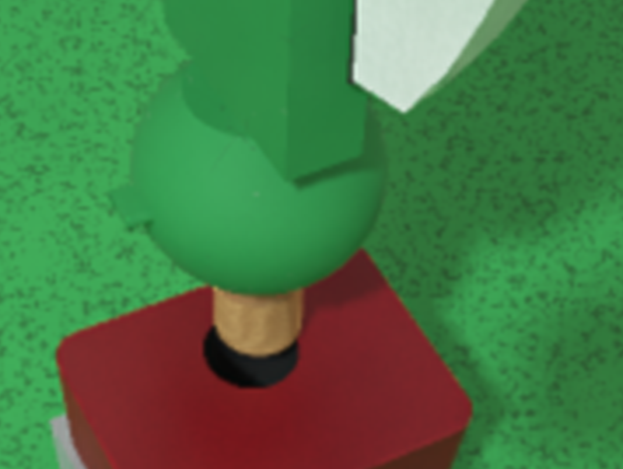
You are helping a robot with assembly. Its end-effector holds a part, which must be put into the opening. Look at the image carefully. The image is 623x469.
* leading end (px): [258, 323]
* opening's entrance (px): [251, 349]
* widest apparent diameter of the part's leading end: 81 px
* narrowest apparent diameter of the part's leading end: 61 px
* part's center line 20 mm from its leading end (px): [258, 205]
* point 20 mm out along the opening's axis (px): [258, 240]
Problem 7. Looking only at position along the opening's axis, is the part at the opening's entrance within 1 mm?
yes
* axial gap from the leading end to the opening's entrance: 0.6 mm
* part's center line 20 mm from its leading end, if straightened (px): [267, 212]
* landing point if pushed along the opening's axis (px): [258, 326]
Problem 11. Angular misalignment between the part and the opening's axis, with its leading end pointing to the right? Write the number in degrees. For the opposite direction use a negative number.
+3.1
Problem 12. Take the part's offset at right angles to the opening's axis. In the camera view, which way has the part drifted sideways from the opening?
To the right
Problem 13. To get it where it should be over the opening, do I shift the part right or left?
left
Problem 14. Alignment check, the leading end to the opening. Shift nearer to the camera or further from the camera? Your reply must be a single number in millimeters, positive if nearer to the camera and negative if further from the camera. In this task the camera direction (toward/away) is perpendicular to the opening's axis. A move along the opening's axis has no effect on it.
+4.1
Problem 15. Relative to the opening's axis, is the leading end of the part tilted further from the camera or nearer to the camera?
nearer
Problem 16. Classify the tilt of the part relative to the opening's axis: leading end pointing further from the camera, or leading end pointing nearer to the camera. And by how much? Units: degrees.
3.0° nearer
